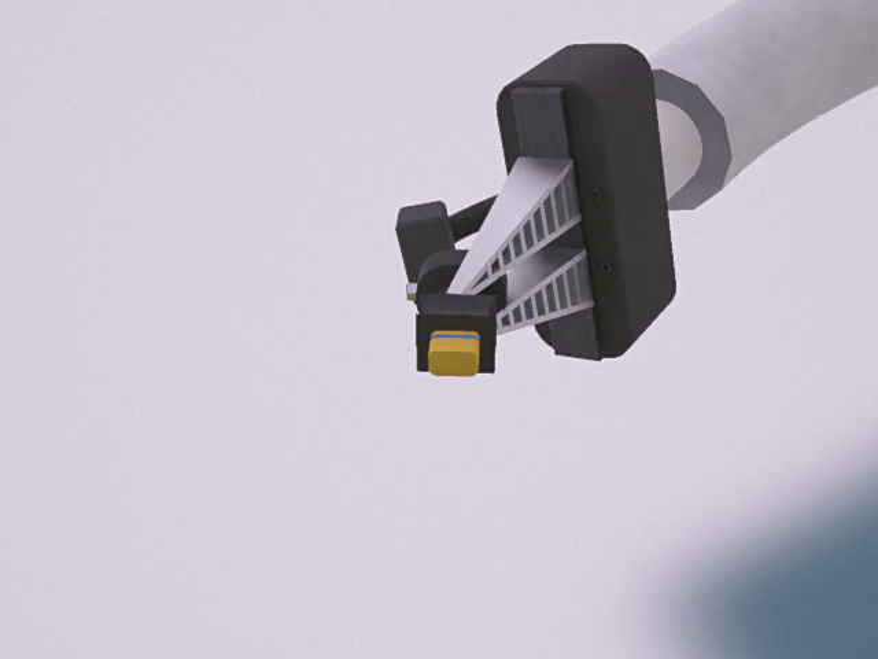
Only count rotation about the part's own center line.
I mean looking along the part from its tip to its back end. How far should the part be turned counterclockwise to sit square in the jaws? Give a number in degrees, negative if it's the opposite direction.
+10

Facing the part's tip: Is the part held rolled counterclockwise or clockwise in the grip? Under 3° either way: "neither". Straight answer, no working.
clockwise

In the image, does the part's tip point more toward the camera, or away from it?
toward

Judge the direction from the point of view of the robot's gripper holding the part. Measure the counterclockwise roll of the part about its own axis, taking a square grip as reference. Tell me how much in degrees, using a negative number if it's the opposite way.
+10

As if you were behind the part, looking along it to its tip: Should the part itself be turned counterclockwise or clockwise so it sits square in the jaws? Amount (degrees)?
clockwise, 10°
